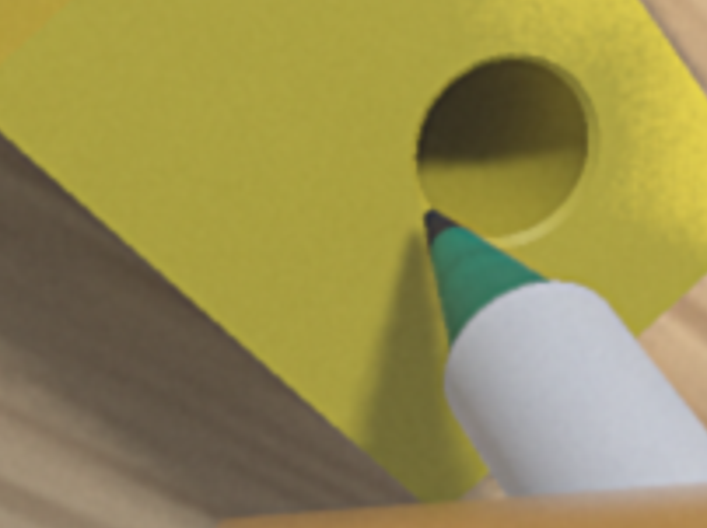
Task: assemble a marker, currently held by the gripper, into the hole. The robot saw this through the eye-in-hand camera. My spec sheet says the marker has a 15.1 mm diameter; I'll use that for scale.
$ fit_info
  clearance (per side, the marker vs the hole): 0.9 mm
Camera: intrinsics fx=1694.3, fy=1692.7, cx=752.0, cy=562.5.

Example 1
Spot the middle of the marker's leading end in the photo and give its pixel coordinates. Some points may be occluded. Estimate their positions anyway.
(430, 216)
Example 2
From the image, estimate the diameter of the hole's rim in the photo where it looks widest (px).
185
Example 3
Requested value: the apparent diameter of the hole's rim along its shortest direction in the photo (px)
165
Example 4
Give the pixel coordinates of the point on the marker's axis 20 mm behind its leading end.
(516, 337)
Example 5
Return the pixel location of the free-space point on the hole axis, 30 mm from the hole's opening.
(648, 290)
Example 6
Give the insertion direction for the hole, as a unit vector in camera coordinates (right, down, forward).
[-0.47, -0.53, 0.70]
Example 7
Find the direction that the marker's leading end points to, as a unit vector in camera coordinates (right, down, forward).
[-0.47, -0.62, 0.63]
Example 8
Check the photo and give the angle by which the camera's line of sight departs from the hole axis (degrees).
30
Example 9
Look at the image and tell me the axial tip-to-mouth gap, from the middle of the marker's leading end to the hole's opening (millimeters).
4
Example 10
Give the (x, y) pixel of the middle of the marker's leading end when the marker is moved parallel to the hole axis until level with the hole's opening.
(417, 201)
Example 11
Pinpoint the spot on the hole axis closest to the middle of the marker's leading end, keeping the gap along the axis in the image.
(522, 168)
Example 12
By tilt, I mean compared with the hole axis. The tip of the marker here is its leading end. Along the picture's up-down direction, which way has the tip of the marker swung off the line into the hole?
Upward
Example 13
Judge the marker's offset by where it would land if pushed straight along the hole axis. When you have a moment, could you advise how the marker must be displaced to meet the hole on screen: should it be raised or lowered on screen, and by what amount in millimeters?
Raised, 3 mm
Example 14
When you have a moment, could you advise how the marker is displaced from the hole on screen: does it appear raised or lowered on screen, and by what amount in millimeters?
Lowered, 3 mm
